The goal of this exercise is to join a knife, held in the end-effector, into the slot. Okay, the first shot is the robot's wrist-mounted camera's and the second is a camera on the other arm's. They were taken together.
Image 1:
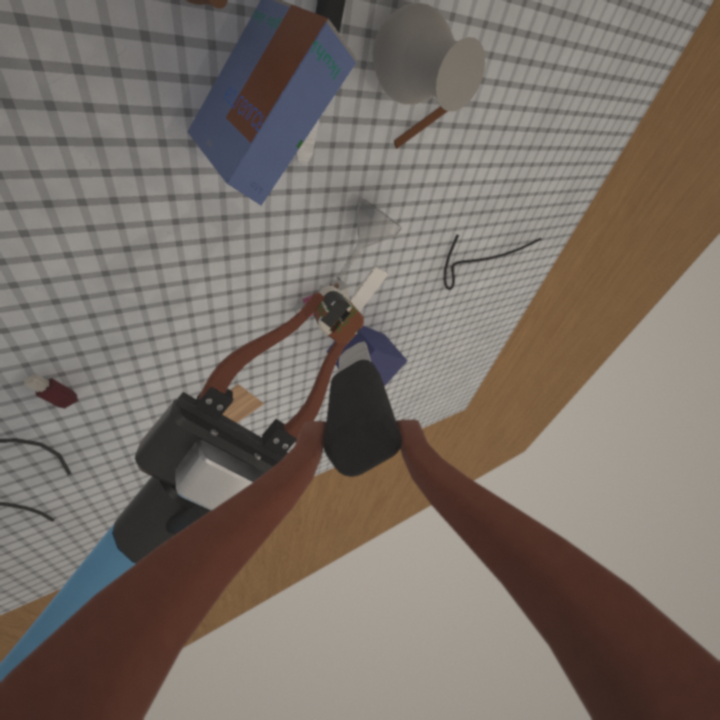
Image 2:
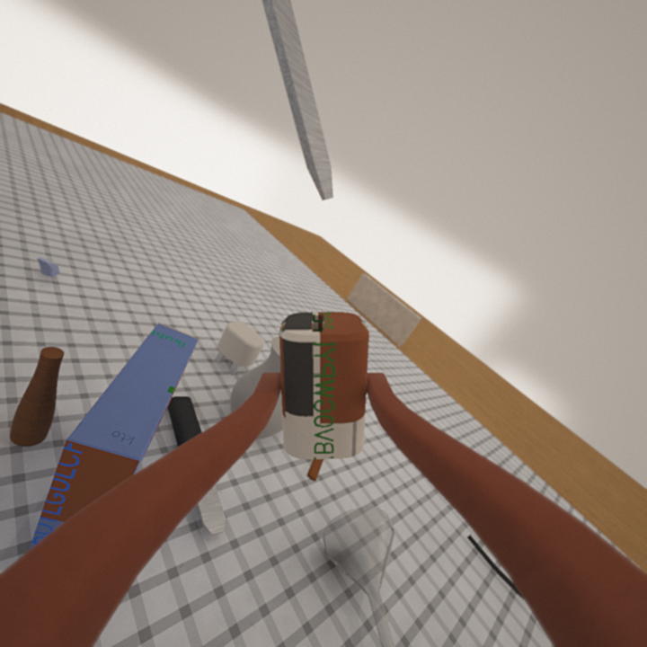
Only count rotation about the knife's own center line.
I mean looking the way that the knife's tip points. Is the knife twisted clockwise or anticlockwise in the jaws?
Anticlockwise

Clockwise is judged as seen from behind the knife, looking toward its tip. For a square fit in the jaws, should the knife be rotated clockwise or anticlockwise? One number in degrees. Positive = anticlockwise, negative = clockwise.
-30.4

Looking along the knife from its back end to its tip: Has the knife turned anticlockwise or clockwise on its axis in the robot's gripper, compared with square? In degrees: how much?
30.4° anticlockwise

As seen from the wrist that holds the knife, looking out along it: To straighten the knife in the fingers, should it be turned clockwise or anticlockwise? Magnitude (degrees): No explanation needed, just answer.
30.4° clockwise
